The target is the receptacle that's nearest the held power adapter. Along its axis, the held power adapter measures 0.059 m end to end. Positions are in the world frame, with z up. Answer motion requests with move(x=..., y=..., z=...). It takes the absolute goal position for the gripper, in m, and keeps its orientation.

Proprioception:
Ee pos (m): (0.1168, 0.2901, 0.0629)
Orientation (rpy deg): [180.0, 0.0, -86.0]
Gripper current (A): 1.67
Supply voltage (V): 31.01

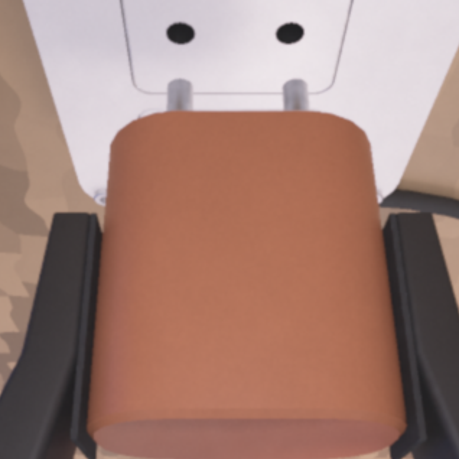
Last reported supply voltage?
31.01 V
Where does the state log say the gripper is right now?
(0.1168, 0.2901, 0.0629)
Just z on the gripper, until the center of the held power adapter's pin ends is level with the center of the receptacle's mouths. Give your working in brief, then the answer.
Now at (0.1168, 0.2901, 0.0629)
Move by (0.0000, 0.0000, -0.0118)
x: 0.1168 + 0.0000 = 0.1168
y: 0.2901 + 0.0000 = 0.2901
z: 0.0629 - 0.0118 = 0.0511
Final answer: move(x=0.1168, y=0.2901, z=0.0511)
